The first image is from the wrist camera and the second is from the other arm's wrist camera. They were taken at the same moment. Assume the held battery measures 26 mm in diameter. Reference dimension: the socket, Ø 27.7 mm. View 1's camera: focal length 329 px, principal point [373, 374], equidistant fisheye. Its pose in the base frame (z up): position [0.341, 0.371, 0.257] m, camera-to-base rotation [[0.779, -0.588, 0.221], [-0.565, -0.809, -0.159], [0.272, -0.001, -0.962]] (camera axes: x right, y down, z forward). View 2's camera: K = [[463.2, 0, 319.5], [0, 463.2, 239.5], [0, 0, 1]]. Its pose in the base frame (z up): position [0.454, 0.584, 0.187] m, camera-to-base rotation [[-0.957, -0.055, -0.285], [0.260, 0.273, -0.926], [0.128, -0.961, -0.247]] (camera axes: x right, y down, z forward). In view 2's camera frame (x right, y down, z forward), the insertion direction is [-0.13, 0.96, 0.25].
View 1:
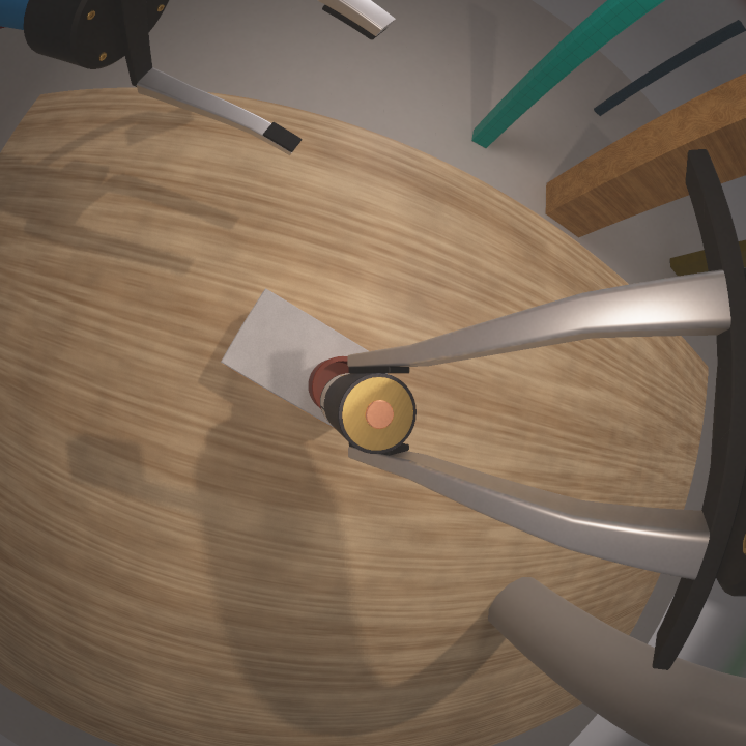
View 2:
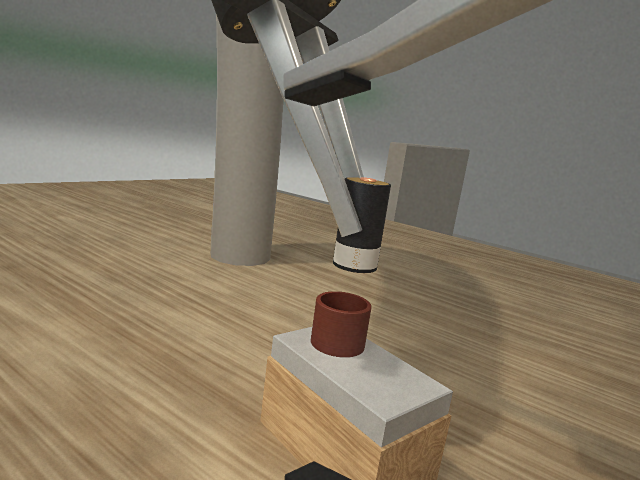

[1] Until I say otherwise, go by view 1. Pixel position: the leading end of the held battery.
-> [347, 401]
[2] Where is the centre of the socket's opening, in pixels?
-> [343, 387]
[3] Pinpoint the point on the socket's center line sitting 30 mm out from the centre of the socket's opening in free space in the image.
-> [355, 389]
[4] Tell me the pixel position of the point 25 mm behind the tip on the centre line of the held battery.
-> [360, 406]
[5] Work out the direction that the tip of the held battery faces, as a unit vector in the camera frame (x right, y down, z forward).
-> [-0.27, 0.00, 0.96]
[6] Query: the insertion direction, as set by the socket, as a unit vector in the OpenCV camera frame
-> [-0.27, 0.00, 0.96]
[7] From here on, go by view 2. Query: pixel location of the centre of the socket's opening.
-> [343, 301]
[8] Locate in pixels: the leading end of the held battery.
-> [354, 266]
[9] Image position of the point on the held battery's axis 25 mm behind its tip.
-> [361, 224]
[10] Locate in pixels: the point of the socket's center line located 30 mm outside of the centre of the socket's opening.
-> [351, 252]
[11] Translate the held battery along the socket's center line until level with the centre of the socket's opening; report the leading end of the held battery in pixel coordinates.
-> [349, 299]
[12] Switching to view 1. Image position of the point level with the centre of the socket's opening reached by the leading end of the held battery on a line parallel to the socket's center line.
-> [340, 398]
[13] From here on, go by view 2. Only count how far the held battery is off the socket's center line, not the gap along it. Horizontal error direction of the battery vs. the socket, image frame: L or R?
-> R
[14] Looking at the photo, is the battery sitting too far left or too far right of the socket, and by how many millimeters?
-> Too far right, 3.0 mm
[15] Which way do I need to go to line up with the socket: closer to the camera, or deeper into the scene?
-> Closer to the camera.
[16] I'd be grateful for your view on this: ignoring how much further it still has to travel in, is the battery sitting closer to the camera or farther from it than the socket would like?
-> farther
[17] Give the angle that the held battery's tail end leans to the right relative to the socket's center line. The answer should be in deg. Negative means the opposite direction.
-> 0
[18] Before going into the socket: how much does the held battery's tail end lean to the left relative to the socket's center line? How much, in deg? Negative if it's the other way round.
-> 0
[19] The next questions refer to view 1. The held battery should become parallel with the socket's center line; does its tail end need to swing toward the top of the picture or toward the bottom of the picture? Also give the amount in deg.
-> 0°
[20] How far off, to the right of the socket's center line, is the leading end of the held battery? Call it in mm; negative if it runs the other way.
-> -1.6
